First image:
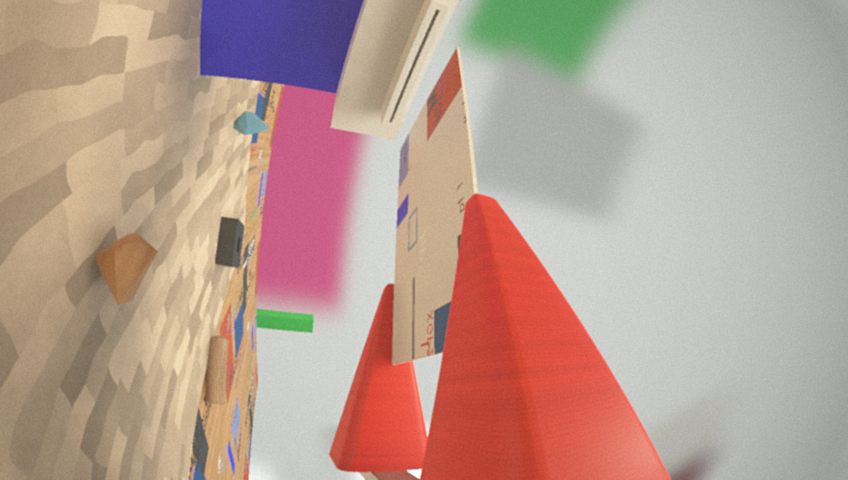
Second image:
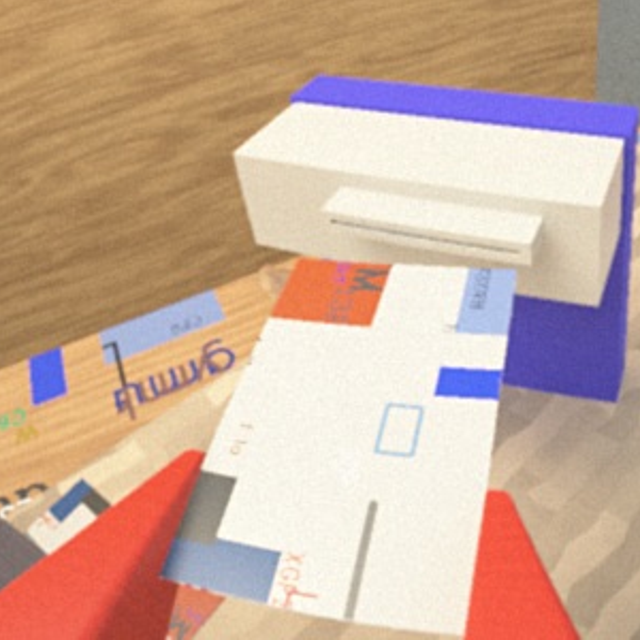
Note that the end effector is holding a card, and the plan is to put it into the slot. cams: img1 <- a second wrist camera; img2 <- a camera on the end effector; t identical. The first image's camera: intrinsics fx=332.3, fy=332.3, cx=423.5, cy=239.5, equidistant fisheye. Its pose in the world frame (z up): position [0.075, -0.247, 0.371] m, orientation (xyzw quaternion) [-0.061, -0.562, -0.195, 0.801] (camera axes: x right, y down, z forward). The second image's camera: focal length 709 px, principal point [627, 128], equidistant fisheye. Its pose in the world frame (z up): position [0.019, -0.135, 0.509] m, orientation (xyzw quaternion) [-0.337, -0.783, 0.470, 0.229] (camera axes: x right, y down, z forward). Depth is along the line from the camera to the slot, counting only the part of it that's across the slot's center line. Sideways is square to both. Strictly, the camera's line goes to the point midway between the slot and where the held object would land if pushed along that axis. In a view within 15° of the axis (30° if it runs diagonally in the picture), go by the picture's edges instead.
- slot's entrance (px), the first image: [411, 70]
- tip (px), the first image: [425, 104]
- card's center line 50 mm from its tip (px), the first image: [425, 224]
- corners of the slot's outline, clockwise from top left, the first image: [435, 11], [438, 12], [392, 121], [389, 120]
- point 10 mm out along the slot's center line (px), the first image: [413, 81]
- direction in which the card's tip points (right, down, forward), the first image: [0.00, -0.90, 0.44]
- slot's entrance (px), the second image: [420, 237]
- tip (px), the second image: [403, 265]
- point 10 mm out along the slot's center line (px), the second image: [405, 260]
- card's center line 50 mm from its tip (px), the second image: [348, 438]
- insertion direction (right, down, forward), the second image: [0.15, -0.44, 0.88]
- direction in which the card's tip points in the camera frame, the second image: [-0.02, -0.50, 0.87]
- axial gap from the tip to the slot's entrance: 18.2 mm
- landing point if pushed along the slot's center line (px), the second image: [432, 223]
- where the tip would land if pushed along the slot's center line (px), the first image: [420, 81]

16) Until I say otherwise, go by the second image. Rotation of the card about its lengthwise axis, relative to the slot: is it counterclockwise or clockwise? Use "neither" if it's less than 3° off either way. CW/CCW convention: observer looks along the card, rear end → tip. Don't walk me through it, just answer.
neither

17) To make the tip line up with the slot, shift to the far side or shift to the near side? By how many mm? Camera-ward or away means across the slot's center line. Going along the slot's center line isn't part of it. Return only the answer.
far side, 6.5 mm
